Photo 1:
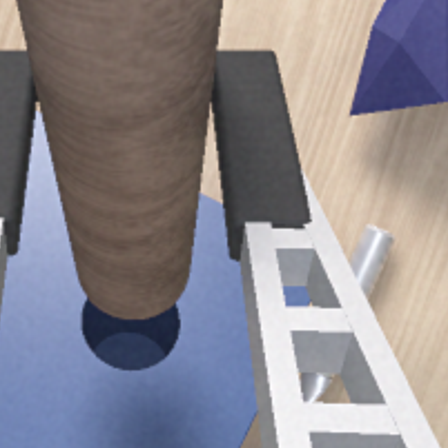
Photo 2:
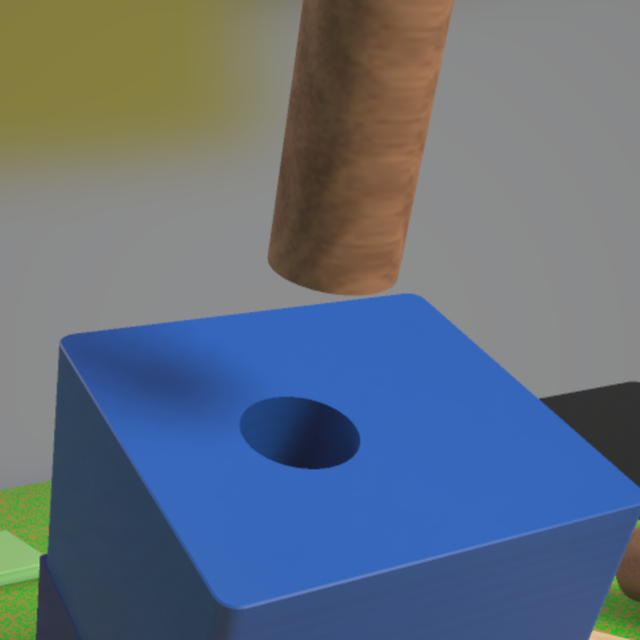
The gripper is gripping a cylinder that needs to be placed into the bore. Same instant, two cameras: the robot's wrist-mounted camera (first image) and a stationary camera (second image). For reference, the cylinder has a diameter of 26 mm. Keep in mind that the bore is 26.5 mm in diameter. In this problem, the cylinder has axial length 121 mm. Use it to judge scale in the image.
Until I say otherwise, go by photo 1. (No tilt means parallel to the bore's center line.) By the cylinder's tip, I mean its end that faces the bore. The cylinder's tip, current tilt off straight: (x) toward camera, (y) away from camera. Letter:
y
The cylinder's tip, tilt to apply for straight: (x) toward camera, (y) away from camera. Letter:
x
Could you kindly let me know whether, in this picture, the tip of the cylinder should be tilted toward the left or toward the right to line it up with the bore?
The tip should be tilted toward the left.
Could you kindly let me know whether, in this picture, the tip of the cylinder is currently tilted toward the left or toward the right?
The tip is tilted toward the right.
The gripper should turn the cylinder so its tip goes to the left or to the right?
So the tip goes to the left.
